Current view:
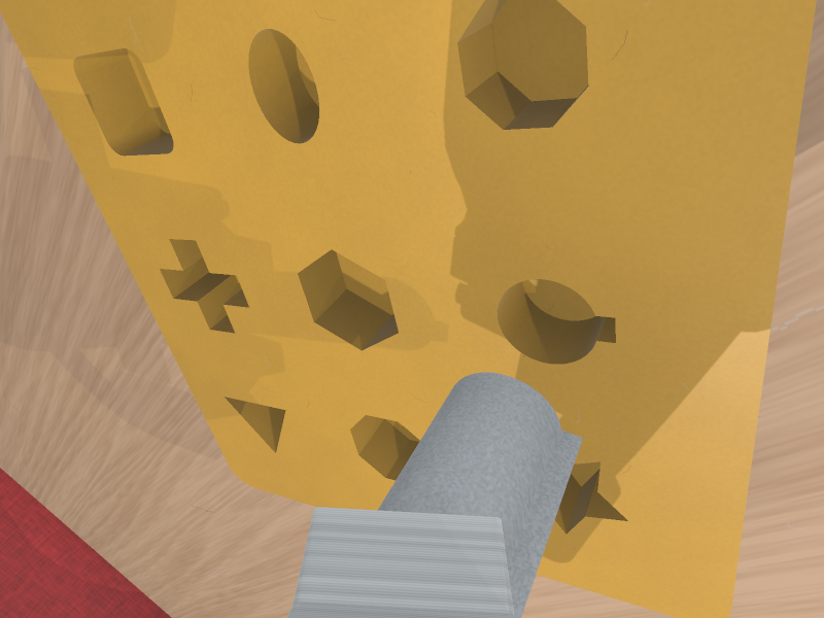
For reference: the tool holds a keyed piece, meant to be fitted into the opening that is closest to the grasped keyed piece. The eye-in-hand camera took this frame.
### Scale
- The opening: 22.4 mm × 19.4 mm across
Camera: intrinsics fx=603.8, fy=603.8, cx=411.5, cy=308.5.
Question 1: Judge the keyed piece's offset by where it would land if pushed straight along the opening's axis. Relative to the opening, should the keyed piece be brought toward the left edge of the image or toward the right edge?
It should be brought toward the left edge.
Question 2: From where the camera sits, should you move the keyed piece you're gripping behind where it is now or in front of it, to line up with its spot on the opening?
In front
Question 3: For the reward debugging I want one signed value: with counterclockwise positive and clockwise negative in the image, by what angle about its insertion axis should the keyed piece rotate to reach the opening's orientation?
15°
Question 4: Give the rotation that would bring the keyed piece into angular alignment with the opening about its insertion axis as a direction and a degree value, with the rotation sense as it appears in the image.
anticlockwise 15 deg
